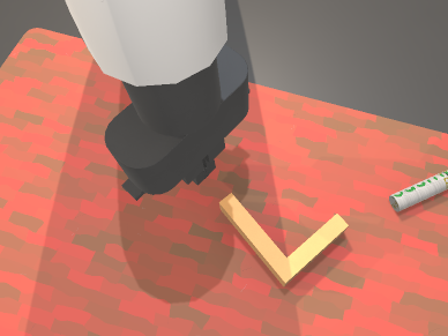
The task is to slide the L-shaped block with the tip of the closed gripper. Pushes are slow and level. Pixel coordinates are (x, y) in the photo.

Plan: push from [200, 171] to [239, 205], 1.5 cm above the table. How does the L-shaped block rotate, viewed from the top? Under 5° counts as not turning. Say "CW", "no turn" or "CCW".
no turn
